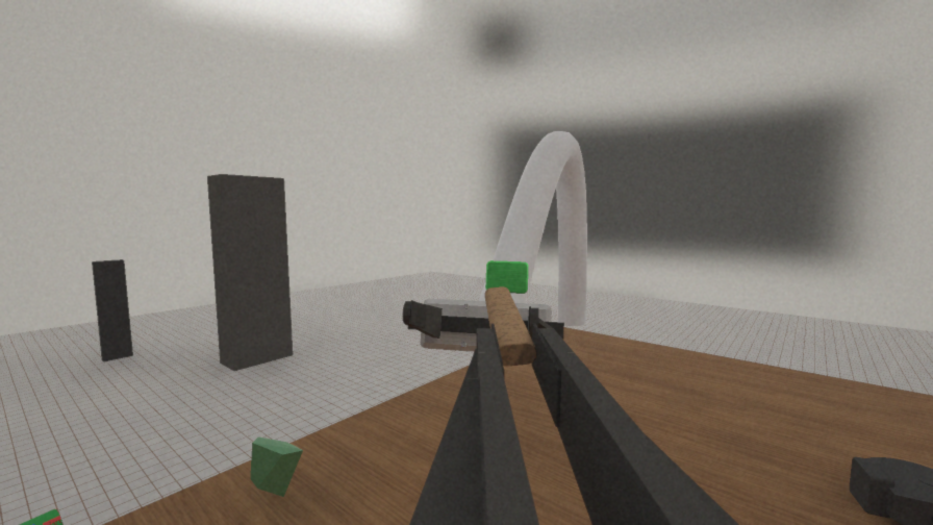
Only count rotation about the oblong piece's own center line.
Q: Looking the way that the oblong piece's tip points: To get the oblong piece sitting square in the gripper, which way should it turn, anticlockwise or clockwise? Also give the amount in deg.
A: 6° clockwise
